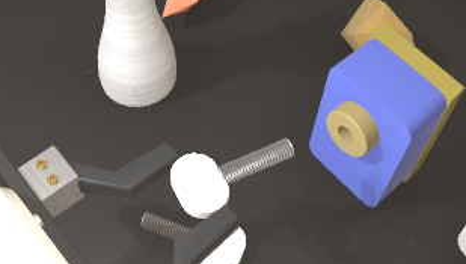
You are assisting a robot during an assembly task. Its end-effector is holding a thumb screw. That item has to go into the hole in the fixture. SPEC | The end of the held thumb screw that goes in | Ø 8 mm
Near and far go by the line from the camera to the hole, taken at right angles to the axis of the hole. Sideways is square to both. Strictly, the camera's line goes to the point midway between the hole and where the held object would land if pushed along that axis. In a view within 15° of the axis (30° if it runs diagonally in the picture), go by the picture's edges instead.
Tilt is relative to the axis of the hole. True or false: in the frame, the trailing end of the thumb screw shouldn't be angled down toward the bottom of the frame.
False
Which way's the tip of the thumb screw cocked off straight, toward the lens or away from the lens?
Toward
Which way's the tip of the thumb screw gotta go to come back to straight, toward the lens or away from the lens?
Away
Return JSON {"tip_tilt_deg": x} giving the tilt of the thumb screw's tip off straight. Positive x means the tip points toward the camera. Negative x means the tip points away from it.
{"tip_tilt_deg": 4}
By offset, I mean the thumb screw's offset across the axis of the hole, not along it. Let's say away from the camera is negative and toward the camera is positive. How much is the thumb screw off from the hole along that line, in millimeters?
+9 mm
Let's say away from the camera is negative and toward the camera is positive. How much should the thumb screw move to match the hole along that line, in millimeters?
-9 mm
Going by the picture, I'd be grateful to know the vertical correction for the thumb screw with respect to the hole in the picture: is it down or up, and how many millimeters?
Down, 10 mm
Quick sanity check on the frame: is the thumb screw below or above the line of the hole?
Above
